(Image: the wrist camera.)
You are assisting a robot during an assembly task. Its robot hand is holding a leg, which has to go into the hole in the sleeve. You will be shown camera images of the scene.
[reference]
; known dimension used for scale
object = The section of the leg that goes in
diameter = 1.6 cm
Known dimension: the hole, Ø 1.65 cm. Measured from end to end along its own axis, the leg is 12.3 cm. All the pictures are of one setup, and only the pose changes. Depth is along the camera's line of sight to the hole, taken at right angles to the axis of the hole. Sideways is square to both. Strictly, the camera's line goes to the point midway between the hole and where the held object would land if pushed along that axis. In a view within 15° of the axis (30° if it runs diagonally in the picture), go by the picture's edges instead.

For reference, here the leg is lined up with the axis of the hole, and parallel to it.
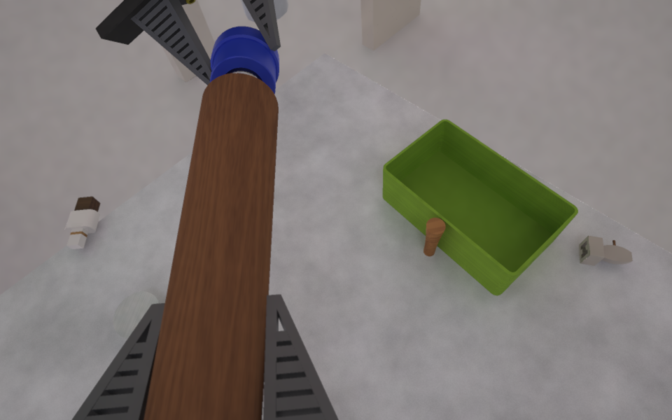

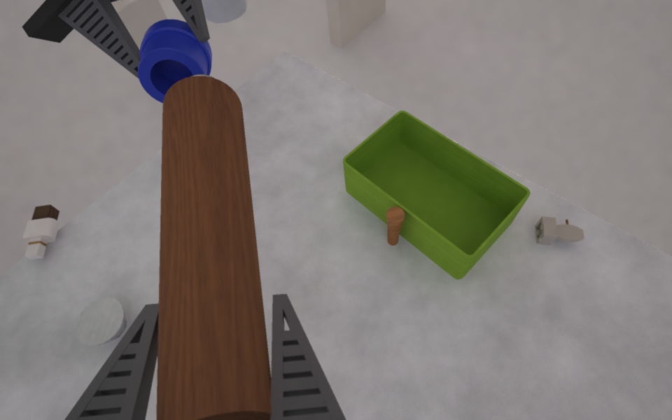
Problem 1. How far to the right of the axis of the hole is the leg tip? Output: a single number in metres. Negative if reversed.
+0.0116
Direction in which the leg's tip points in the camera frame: [-0.24, -0.72, 0.65]
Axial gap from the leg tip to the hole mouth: 0.0091 m

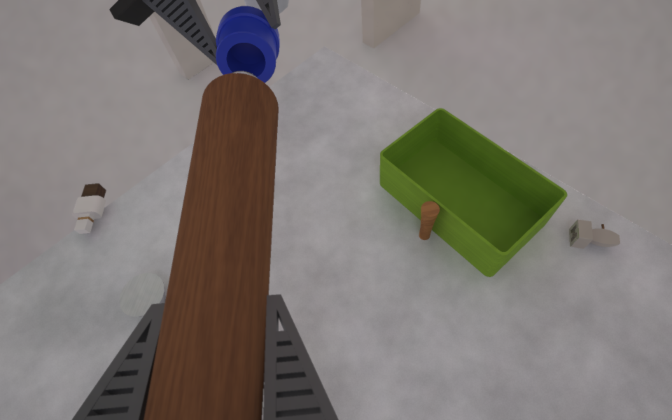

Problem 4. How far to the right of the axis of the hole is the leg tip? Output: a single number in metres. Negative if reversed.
+0.0001

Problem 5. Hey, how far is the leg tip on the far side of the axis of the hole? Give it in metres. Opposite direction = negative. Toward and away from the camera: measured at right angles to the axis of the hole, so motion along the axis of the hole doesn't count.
+0.0002

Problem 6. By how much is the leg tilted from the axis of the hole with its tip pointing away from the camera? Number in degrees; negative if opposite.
0.0
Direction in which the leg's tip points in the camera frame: [-0.10, -0.73, 0.67]
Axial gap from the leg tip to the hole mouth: 0.0219 m

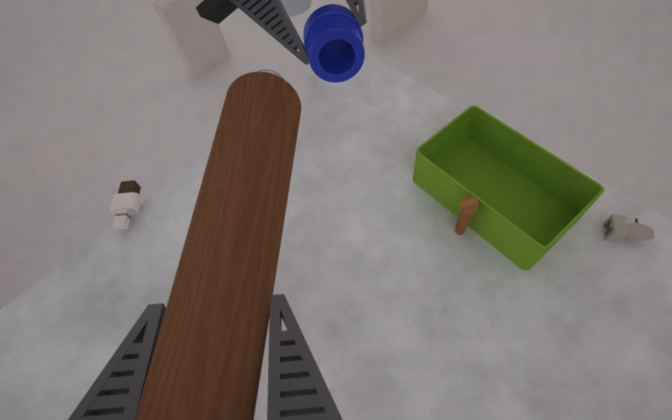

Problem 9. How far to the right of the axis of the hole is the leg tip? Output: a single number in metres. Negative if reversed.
-0.0300

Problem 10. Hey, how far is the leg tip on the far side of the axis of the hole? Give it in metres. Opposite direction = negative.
-0.0031

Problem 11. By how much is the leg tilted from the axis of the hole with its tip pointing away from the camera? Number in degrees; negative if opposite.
-0.1
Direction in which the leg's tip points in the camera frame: [0.00, -0.74, 0.67]
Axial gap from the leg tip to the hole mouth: 0.0267 m

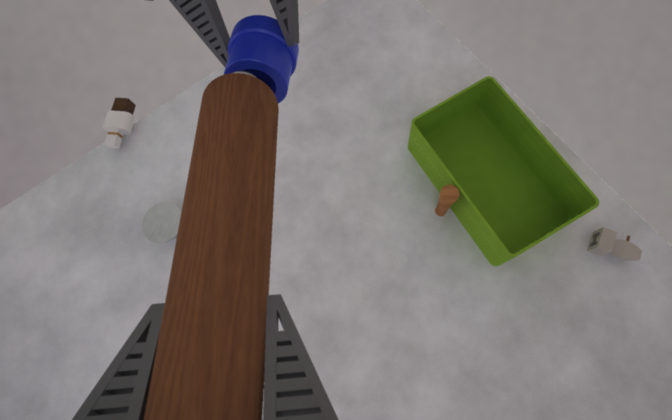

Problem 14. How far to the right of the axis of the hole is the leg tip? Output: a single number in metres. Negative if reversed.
-0.0043

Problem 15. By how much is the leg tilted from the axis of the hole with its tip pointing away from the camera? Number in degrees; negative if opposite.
+17.4
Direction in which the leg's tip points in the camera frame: [-0.10, -0.73, 0.67]
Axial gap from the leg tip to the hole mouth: 0.0024 m

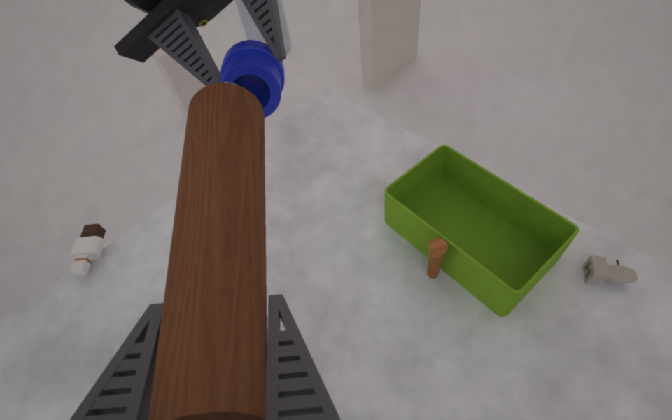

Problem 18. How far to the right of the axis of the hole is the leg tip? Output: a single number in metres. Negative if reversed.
-0.0084

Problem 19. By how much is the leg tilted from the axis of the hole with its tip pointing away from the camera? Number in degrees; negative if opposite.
-2.0
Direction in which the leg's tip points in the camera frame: [-0.16, -0.70, 0.70]
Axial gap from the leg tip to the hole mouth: 0.0086 m

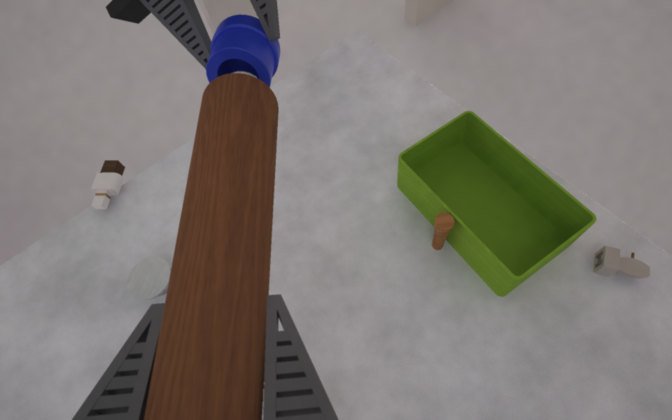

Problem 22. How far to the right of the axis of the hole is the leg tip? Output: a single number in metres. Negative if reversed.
+0.0028

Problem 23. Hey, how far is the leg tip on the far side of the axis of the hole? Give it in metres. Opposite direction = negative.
+0.0009

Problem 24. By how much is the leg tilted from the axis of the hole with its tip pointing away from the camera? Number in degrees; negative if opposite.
+6.0
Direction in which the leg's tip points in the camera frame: [-0.10, -0.73, 0.67]
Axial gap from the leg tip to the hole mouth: 0.0043 m

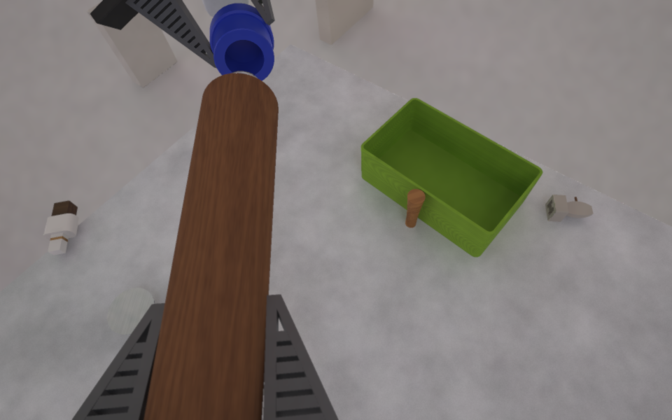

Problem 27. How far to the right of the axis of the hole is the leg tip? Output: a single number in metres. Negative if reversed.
-0.0021

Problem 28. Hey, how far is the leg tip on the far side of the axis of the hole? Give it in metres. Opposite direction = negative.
+0.0020
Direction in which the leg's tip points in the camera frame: [-0.10, -0.73, 0.67]
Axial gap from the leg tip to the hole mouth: 0.0205 m
